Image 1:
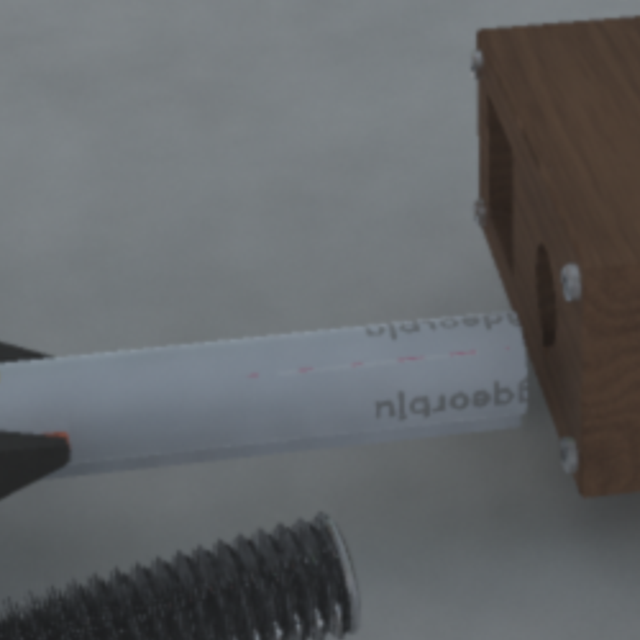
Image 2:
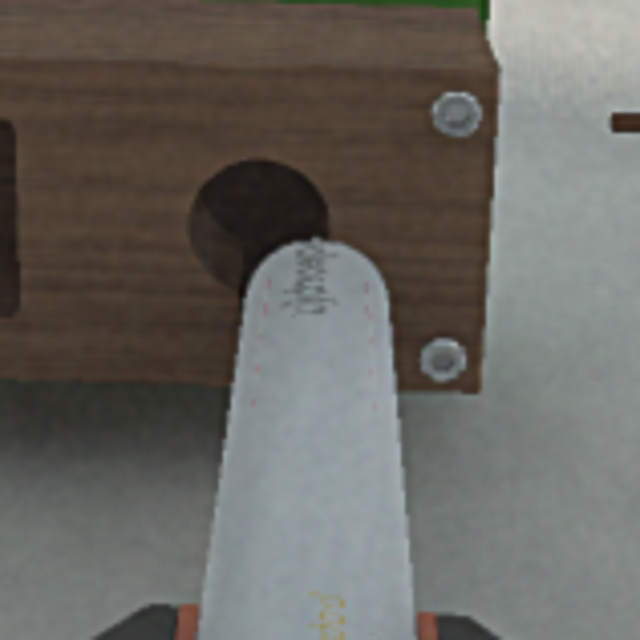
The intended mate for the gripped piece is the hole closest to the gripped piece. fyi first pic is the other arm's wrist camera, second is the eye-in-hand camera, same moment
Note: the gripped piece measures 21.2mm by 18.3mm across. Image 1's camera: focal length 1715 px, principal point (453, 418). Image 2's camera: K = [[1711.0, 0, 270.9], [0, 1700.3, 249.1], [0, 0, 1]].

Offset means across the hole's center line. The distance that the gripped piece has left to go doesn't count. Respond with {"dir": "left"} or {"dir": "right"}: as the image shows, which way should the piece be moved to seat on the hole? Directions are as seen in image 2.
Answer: {"dir": "left"}
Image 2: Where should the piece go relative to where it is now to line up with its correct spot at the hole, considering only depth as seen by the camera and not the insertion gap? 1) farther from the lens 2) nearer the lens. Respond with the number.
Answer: 2
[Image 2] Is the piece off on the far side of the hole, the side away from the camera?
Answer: Yes
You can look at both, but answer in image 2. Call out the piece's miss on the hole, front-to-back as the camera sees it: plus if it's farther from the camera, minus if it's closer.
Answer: +8.0 mm
